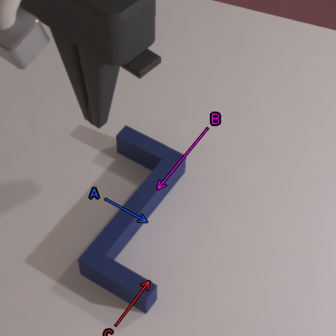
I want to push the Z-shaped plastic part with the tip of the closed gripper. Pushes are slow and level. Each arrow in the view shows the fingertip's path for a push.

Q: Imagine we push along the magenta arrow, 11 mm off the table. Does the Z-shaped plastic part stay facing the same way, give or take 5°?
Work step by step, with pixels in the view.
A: The push goes from [207, 128] to [158, 188].
In the view, it goes mostly down.
The center of mass is at [135, 212].
The push's line passes through the center of mass.
Pushing down, through the center of mass, slides it with almost no turn.
Answer: Yes.
